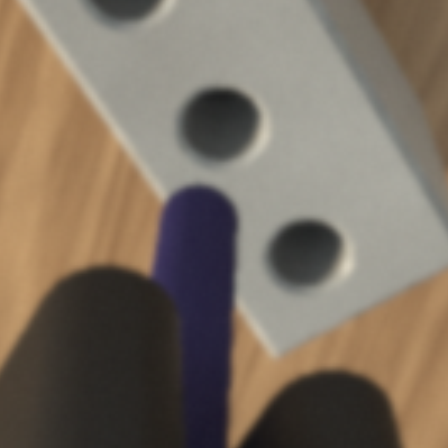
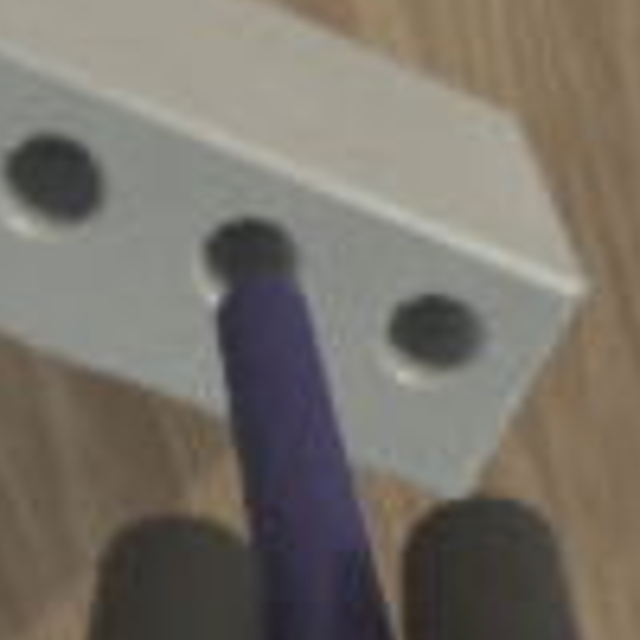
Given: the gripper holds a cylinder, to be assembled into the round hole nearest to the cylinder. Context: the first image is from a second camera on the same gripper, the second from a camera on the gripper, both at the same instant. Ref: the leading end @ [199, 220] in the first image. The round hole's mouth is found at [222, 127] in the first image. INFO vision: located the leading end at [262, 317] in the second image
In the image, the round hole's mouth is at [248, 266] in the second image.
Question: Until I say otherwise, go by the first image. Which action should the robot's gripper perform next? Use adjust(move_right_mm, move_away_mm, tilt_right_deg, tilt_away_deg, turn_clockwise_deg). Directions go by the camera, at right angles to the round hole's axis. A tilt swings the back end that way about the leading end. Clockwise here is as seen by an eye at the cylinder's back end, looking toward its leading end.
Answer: adjust(2.7, -2.4, 3, 3, 0)

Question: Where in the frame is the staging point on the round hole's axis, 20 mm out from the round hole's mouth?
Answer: [226, 212]

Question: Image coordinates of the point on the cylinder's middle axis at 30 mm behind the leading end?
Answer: [183, 374]

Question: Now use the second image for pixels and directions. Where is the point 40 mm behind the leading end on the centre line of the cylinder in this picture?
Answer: [325, 619]

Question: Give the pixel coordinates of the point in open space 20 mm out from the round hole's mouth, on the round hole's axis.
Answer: [253, 373]

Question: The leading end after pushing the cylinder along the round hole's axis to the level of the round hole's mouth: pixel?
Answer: [256, 231]

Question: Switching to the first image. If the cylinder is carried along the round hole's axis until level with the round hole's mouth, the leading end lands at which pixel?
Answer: [198, 148]

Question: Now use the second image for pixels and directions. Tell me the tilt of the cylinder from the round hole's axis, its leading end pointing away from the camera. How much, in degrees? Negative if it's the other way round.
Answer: -1
